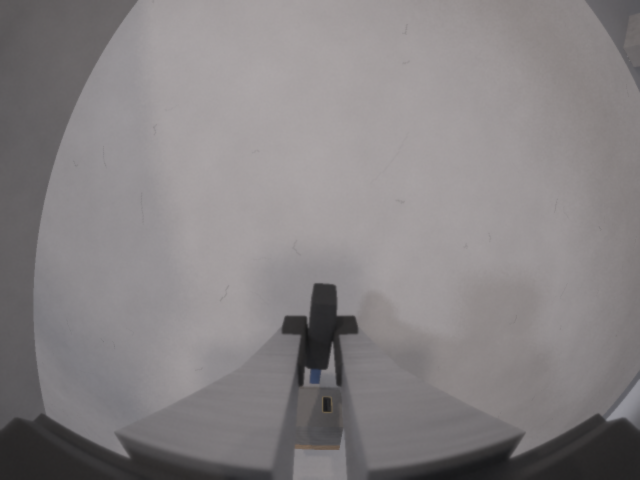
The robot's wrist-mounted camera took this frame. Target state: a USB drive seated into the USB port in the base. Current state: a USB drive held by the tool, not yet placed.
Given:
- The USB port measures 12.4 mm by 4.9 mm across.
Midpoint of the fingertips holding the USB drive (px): (319, 325)

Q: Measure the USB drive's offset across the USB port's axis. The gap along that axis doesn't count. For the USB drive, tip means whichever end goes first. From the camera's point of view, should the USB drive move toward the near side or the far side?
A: Toward the far side.

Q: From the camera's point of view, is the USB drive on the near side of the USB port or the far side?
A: The near side.
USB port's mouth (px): (327, 404)
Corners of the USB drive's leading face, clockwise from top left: (310, 364), (319, 365), (319, 384), (309, 383)
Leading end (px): (314, 374)
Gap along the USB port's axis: 43.8 mm

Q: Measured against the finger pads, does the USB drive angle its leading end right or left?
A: Left
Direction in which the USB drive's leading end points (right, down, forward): [-0.09, 0.92, 0.38]

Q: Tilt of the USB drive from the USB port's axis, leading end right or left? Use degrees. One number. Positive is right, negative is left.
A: -3.4

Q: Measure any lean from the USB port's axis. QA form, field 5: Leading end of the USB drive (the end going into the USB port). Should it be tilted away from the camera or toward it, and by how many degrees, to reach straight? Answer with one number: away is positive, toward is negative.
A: -6.7°
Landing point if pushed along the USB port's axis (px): (312, 427)
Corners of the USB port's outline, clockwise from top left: (323, 397), (330, 397), (331, 412), (323, 411)

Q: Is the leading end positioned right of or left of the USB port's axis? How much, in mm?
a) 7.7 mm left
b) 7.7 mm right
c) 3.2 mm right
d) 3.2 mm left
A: a

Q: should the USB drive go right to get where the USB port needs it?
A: yes
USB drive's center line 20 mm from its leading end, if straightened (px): (316, 340)
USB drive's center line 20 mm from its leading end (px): (318, 344)
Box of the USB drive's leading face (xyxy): [309, 364, 319, 384]
